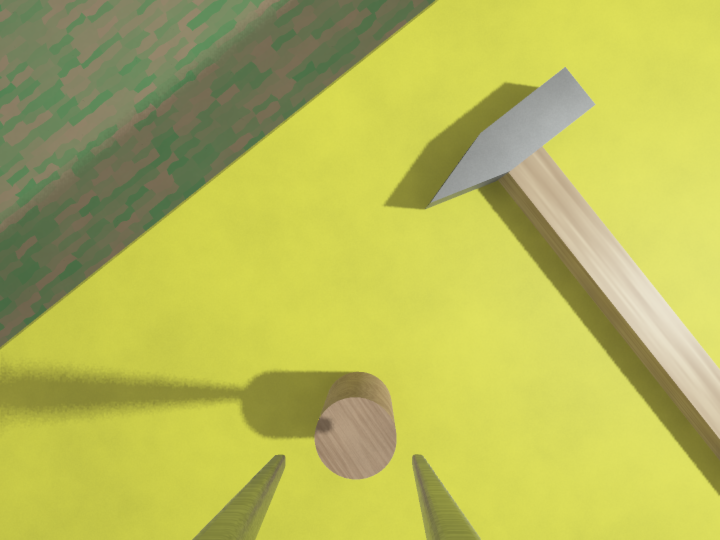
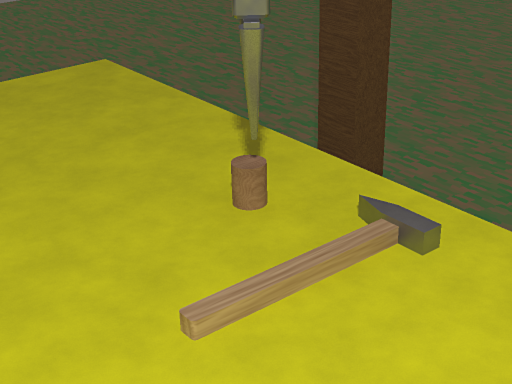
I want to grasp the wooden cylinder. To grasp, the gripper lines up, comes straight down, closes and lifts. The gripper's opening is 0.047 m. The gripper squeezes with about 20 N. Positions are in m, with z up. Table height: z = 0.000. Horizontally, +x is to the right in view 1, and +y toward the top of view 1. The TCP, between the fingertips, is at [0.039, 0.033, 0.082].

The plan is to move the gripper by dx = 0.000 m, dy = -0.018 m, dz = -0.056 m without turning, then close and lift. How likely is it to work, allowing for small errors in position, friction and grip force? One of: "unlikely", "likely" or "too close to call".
too close to call
